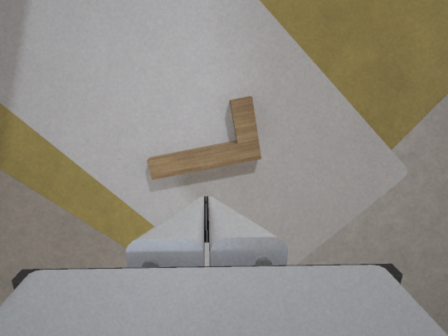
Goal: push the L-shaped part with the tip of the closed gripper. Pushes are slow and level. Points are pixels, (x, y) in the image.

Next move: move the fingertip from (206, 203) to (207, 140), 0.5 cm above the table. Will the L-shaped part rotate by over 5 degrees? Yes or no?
Yes
